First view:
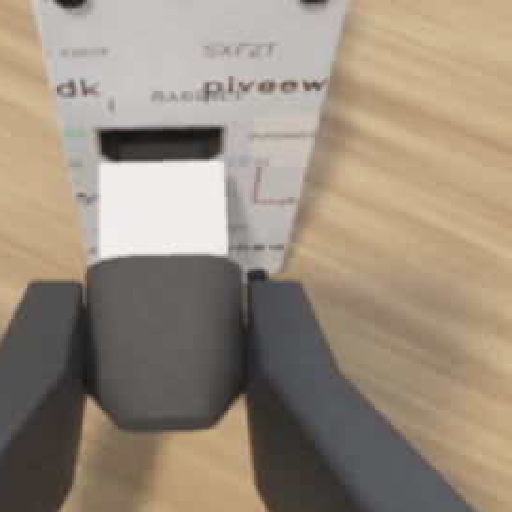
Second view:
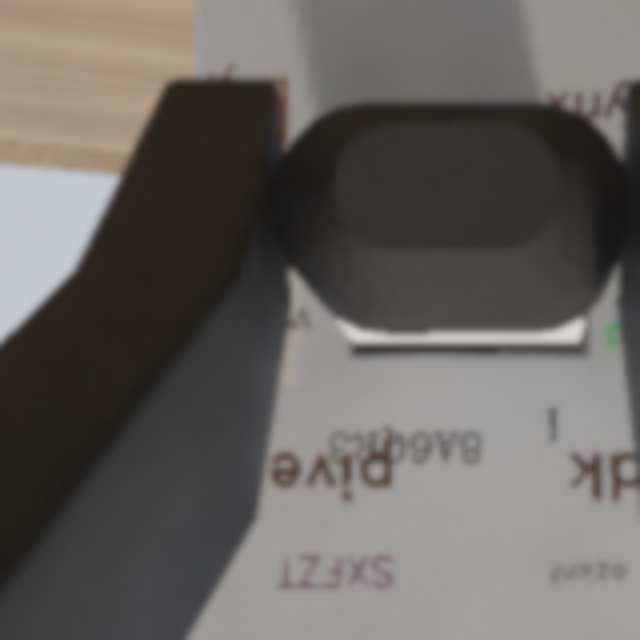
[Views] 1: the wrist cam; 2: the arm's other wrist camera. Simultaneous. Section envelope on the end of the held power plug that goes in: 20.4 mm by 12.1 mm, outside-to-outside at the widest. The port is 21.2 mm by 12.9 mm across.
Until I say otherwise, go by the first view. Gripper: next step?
It's lined up and straight, so slide it straight in.
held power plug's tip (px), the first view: [161, 180]
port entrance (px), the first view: [160, 148]
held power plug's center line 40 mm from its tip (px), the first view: [166, 404]
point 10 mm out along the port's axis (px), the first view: [161, 198]
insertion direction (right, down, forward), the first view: [-0.02, -0.92, 0.39]
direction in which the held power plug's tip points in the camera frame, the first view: [-0.03, -0.92, 0.38]
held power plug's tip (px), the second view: [466, 275]
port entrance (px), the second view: [469, 282]
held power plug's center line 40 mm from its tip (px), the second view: [448, 195]
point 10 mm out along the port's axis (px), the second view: [466, 267]
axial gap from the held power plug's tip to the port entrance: 6.5 mm
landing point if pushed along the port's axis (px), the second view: [468, 285]
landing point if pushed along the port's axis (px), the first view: [161, 148]
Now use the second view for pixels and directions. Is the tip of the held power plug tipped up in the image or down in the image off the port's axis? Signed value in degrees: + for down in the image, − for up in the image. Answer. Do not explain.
0
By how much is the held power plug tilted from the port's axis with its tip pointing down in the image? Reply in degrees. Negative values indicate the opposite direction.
0
